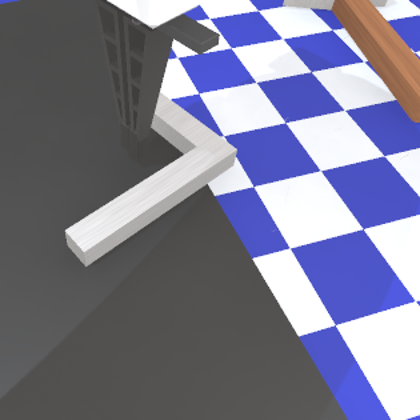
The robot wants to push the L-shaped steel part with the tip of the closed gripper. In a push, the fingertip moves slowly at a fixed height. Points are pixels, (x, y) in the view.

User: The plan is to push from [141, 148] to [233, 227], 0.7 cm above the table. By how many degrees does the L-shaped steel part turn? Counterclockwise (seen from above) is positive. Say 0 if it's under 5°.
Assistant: 0
